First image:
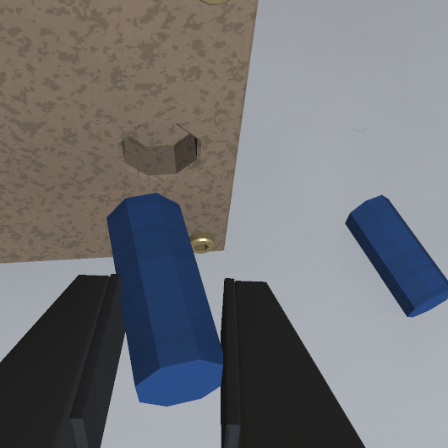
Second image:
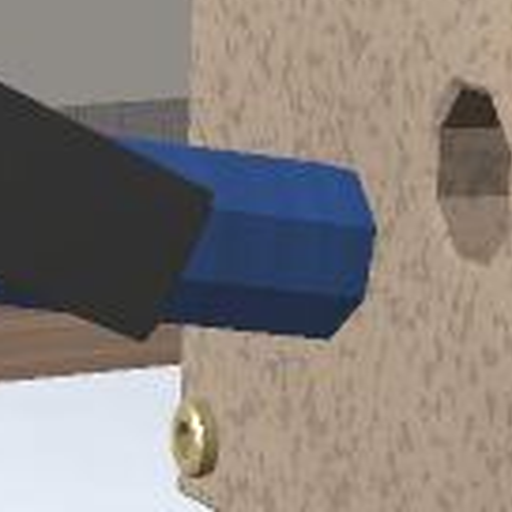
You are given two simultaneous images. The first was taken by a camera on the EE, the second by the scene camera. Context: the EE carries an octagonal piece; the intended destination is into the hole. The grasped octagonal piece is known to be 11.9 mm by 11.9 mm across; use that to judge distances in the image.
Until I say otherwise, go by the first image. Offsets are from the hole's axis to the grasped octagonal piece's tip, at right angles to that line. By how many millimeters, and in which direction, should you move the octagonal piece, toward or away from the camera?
5 mm toward the camera
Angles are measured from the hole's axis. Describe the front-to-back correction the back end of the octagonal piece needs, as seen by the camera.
Leaning away from the camera
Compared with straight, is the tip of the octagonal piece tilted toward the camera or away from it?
The tip is tilted 10° away from the camera.
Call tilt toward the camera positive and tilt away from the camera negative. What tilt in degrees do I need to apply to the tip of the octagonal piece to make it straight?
+10°
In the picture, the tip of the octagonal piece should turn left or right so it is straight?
right
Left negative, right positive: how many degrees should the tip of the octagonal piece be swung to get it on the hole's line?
8°
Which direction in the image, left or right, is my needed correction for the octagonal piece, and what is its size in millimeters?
Right, 3 mm
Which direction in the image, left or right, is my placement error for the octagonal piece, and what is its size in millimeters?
Left, 3 mm
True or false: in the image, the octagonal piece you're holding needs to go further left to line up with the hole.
False
